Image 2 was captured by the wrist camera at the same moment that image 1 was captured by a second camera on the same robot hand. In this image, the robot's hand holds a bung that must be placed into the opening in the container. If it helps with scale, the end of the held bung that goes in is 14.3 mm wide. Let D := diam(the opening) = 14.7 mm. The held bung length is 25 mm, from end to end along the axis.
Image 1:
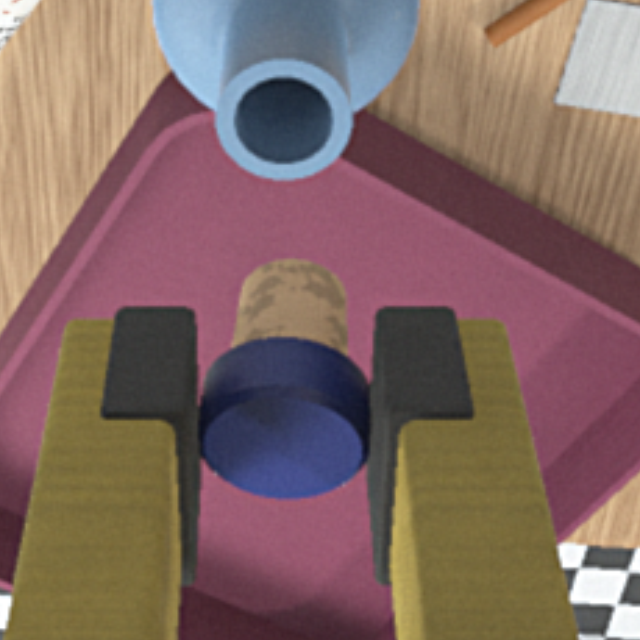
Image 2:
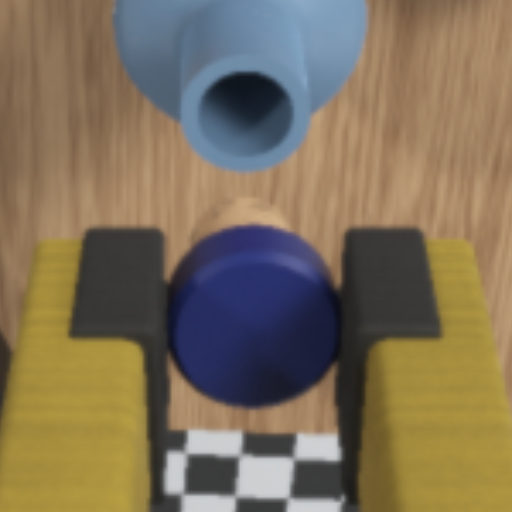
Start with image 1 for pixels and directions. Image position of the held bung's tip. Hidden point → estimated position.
(293, 298)
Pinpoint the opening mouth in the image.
(283, 121)
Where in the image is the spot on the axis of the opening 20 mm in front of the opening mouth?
(282, 194)
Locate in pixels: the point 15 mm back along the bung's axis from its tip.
(287, 385)
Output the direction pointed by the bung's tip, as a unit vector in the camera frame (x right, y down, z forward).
[0.06, -0.73, 0.68]
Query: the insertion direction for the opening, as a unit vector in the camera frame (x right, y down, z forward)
[0.02, -0.64, 0.77]
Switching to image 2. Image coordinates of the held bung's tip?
(241, 245)
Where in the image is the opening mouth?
(245, 114)
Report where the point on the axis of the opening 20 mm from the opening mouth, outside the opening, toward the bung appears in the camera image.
(249, 177)
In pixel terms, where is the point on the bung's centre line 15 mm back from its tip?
(249, 297)
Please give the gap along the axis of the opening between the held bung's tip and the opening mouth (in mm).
41
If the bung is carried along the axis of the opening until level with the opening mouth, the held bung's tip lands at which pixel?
(234, 104)
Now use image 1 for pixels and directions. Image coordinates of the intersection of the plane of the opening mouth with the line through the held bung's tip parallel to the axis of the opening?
(294, 131)
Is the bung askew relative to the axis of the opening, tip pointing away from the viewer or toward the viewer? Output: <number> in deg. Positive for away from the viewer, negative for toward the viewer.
-7
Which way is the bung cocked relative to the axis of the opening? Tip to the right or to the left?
Right
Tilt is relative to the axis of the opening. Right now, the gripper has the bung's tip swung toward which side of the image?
Right
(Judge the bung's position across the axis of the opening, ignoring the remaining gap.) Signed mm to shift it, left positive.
2 mm
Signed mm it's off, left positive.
-2 mm
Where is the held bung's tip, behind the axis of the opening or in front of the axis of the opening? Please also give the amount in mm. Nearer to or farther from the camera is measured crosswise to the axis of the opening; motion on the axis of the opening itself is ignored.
2 mm behind
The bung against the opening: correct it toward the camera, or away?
toward the camera
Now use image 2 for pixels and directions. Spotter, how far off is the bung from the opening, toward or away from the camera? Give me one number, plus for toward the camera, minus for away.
+2 mm
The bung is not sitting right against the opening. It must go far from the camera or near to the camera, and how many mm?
Far from the camera, by 2 mm.
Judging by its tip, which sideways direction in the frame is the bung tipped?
Left
